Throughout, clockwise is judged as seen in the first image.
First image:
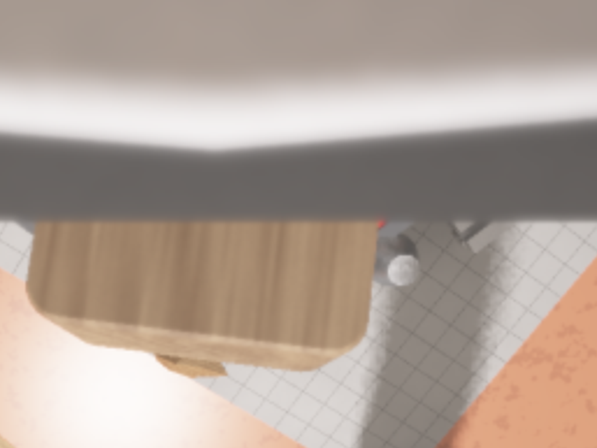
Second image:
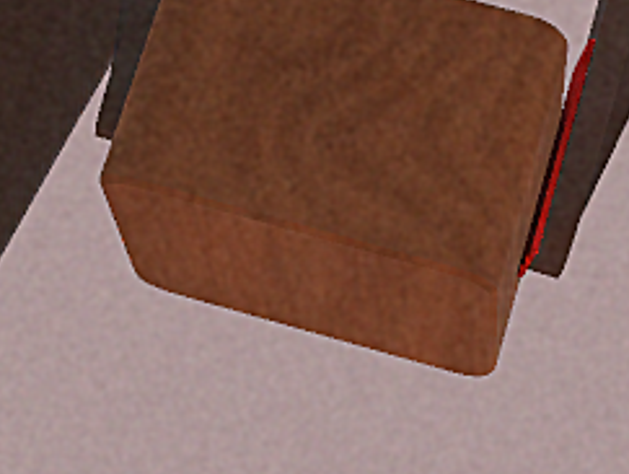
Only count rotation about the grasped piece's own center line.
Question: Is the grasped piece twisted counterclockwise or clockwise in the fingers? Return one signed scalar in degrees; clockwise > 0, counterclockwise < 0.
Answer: 7

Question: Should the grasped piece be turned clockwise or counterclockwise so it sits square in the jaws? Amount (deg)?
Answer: Counterclockwise, 7 degrees
